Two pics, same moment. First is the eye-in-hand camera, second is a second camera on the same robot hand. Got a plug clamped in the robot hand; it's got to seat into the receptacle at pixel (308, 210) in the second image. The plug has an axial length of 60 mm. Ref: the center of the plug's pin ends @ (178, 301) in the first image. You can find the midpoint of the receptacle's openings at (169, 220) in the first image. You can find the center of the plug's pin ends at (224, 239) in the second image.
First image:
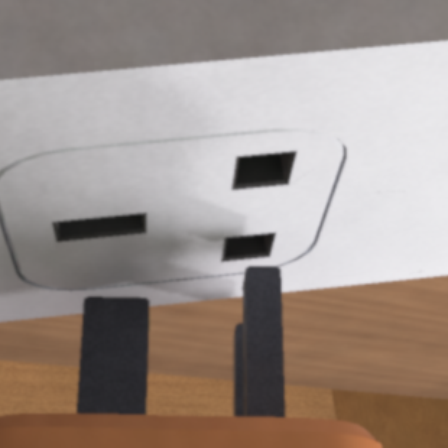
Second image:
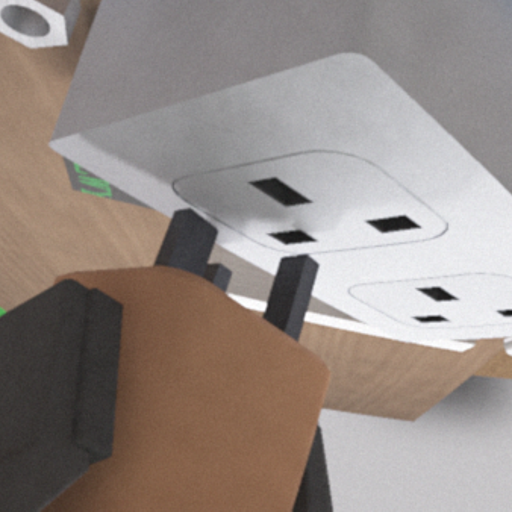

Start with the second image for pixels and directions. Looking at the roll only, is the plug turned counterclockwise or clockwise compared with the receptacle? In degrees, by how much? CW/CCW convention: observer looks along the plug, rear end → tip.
1° counterclockwise
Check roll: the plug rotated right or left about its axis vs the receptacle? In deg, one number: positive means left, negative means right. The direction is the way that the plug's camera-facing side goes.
1
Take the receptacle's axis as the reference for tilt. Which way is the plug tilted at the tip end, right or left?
Right
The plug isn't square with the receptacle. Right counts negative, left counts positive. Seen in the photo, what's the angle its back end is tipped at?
5°
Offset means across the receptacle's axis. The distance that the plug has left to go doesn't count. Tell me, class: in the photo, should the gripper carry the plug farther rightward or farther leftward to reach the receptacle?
It should carry it farther rightward.
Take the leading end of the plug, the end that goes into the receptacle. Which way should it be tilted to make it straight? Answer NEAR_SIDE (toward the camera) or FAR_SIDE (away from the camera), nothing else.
NEAR_SIDE
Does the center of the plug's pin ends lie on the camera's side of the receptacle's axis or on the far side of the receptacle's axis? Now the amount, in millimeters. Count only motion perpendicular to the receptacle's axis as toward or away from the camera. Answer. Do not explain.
14.5 mm to the far side
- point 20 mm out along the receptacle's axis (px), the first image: (190, 407)
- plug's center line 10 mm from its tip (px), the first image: (176, 383)
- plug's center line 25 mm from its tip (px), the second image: (180, 363)
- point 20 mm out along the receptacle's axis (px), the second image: (286, 324)
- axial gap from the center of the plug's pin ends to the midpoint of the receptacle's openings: 2.9 mm
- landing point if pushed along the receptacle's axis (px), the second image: (227, 224)
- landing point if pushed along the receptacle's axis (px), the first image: (175, 279)
